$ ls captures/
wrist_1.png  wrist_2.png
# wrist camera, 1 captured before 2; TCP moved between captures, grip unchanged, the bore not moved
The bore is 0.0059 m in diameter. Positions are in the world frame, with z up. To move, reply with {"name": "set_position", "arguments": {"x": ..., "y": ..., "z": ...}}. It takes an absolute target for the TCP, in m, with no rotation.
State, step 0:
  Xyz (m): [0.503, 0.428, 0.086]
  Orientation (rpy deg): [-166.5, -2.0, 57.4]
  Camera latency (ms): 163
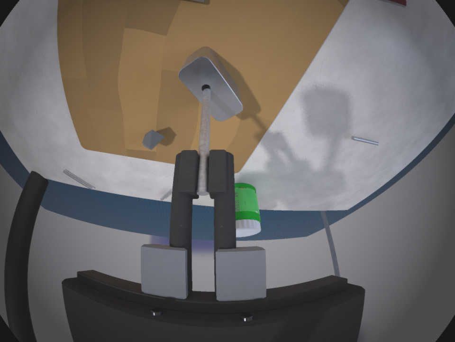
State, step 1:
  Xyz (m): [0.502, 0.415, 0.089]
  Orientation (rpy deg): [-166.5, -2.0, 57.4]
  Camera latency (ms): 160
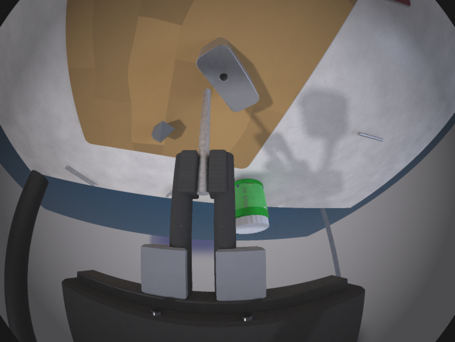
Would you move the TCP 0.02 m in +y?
{"name": "set_position", "arguments": {"x": 0.502, "y": 0.435, "z": 0.089}}
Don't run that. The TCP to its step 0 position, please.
{"name": "set_position", "arguments": {"x": 0.503, "y": 0.428, "z": 0.086}}
